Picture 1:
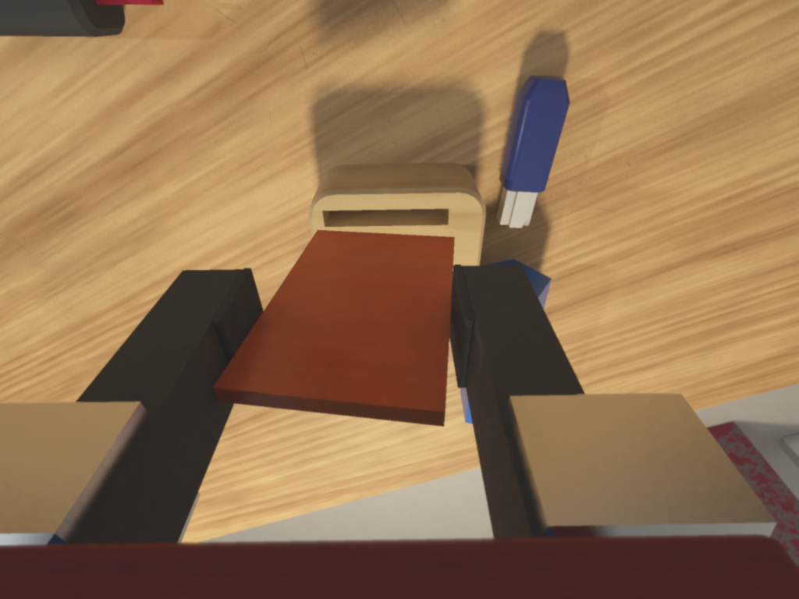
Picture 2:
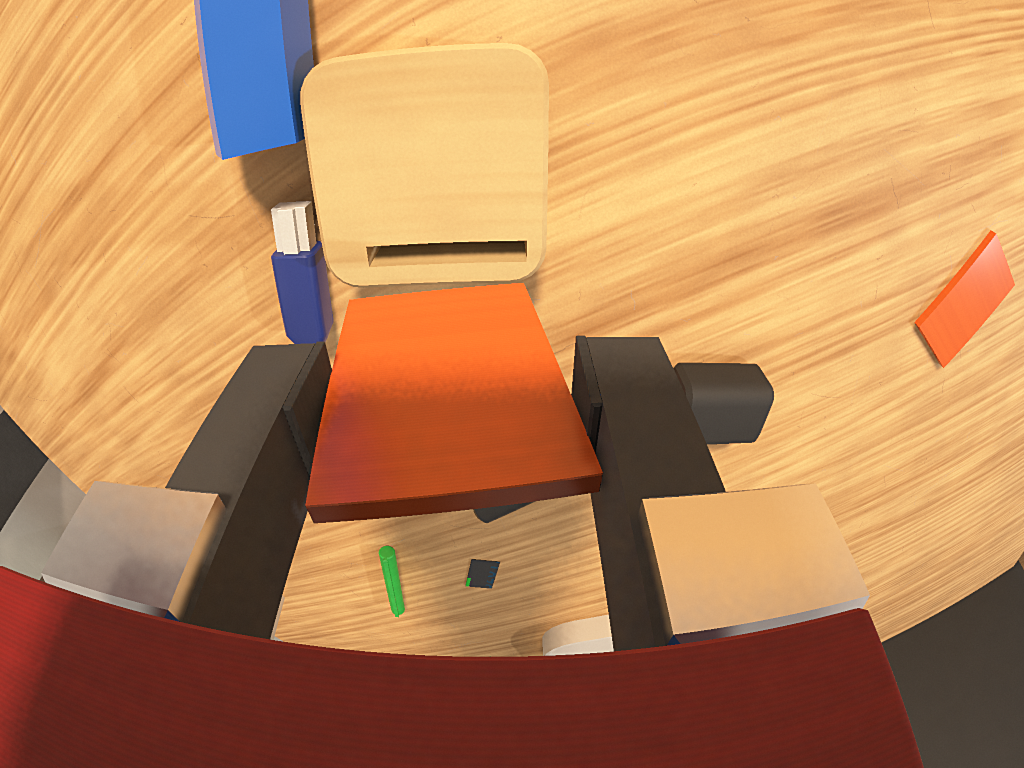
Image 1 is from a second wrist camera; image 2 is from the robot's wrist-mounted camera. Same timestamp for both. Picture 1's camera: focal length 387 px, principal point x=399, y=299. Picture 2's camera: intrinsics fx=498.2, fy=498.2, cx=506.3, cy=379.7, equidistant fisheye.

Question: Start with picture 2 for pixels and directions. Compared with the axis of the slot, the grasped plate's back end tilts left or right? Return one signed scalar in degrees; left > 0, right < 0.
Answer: -8
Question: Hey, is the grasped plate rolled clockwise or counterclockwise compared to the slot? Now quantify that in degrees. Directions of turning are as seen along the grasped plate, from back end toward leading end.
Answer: 0°
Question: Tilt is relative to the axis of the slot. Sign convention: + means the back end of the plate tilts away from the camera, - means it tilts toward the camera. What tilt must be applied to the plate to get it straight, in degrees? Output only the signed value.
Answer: +3
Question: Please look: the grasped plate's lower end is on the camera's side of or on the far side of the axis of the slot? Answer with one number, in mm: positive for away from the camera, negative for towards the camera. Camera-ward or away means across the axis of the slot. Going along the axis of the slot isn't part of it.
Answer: 2.8
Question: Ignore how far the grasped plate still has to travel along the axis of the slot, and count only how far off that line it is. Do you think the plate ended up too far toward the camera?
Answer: No
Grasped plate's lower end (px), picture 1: x=385, y=238
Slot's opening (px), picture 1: x=386, y=217
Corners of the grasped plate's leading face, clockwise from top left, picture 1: x=317, y=229, x=454, y=236, x=453, y=248, x=319, y=241
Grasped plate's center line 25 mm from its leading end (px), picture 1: x=368, y=286
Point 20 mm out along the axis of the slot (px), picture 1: x=384, y=246
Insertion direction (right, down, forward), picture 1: [-0.01, -0.60, 0.80]
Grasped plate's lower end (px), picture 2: x=436, y=297
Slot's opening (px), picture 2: x=445, y=253
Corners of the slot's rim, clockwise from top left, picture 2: x=366, y=246, x=526, y=240, x=526, y=261, x=369, y=267
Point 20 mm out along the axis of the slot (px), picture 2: x=437, y=285
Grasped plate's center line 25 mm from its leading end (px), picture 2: x=441, y=355
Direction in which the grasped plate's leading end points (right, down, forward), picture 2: [-0.15, -0.59, 0.80]
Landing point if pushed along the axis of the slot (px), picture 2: x=445, y=262
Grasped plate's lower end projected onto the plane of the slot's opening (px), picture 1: x=386, y=210
